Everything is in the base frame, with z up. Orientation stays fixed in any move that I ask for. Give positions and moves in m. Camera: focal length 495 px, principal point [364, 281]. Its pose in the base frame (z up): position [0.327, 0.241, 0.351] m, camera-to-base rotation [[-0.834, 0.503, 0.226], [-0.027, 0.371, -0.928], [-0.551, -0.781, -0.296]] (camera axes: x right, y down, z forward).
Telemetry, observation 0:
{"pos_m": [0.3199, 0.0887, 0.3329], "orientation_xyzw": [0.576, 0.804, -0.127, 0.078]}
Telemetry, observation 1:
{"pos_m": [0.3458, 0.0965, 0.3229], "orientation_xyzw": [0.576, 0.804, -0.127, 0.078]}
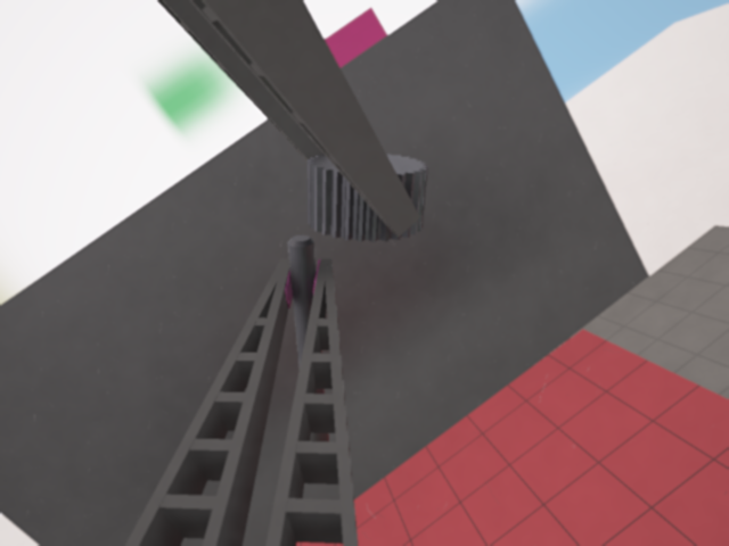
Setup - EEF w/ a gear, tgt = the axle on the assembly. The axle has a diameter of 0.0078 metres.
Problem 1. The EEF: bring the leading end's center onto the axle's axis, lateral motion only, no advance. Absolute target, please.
[0.3619, 0.1007, 0.3328]
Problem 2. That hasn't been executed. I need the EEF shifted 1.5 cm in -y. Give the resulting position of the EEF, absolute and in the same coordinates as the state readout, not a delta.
[0.3458, 0.0815, 0.3229]
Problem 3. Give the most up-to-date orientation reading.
[0.576, 0.804, -0.127, 0.078]
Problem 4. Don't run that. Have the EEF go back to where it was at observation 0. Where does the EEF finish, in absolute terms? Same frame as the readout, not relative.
[0.3199, 0.0887, 0.3329]
